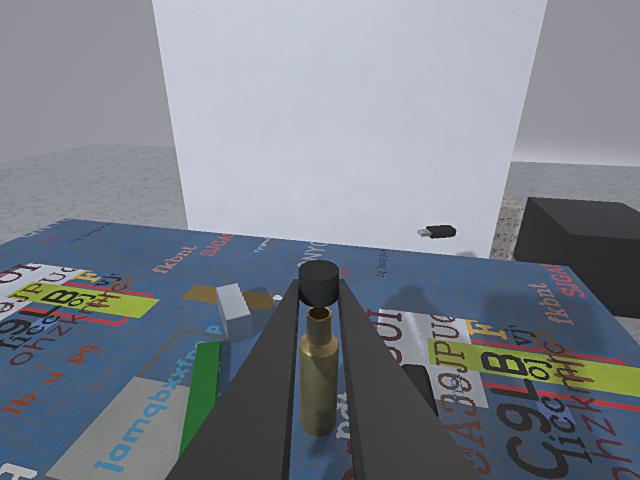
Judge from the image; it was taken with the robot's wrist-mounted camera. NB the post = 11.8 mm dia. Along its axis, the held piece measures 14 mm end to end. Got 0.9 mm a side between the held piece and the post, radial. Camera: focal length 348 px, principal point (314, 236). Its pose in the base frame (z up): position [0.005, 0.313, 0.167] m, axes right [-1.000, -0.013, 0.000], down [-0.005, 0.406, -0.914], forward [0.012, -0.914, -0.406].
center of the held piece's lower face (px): (318, 296)
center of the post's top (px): (319, 312)
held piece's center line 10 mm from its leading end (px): (318, 277)
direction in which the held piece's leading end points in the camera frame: [0.01, 0.90, 0.43]
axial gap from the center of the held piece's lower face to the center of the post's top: 7.4 mm
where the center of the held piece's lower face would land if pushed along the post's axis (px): (318, 309)

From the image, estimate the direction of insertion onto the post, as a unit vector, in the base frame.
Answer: [0.00, 0.00, -1.00]

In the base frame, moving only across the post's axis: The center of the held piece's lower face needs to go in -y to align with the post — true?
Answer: no

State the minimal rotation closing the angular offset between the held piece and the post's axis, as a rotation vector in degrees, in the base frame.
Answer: [1, 0, 0]

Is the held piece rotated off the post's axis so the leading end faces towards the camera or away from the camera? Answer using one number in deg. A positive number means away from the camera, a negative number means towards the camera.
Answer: 1

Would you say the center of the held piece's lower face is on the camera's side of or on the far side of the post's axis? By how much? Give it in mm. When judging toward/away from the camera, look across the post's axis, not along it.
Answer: far side, 2.5 mm
